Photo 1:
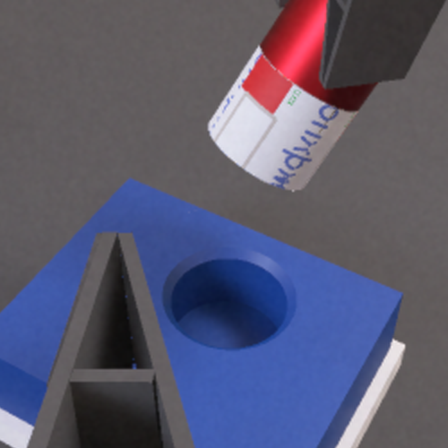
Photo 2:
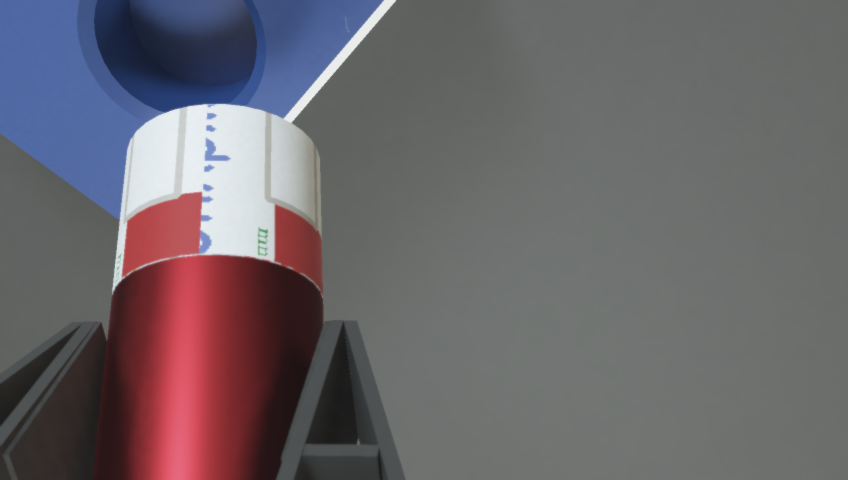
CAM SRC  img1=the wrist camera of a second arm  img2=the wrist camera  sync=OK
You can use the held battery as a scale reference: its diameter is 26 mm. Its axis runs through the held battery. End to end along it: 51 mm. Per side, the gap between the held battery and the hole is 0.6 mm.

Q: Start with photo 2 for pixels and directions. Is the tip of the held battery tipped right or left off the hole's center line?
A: Left
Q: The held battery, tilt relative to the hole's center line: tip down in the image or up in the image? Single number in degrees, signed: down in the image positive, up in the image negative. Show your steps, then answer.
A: Tip at (225, 161)
30 mm back along its center line: (217, 363)
If it were straight, that would be at (150, 269)
The difference has a component of 116.4 px down in the image
At about 7.34 px/mm, that's 116.4 / 7.34 = 15.9 mm
Its rear end leans asin(15.9 / 30) = 32° that way, so its tip points up in the image
So: -32
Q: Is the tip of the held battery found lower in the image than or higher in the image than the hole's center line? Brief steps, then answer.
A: Tip at (225, 161), hole at (171, 41)
Gap along the axis ≈ 28.3 mm
Pushed straight in, it lands at (272, 93)
Its miss has a component of 50.5 px down in the image
Scale that way ≈ 5.95 px/mm
Offset = 50.5 / 5.95 = 8.5 mm
So: Lower
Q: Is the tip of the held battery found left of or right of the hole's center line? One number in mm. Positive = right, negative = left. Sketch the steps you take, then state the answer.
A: Tip at (225, 161), hole at (171, 41)
Gap along the axis ≈ 28.3 mm
Pushed straight in, it lands at (272, 93)
Its miss has a component of 95.9 px right
Scale that way ≈ 5.97 px/mm
Offset = 95.9 / 5.97 = 16.1 mm
So: 16.1
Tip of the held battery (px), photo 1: (256, 155)
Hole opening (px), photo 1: (229, 295)
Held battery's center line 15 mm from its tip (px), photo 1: (292, 102)
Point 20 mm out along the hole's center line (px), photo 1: (233, 235)
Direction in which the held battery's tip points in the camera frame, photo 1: [-0.52, 0.78, 0.35]
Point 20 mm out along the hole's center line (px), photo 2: (125, 79)
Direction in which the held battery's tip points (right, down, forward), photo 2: [-0.08, -0.86, 0.50]
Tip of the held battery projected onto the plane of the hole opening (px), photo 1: (249, 241)
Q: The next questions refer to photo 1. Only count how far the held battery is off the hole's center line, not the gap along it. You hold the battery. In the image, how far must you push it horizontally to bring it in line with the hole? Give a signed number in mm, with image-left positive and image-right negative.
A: +3.9 mm
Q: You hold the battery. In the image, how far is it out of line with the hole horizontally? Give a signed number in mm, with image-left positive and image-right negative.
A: -3.9 mm
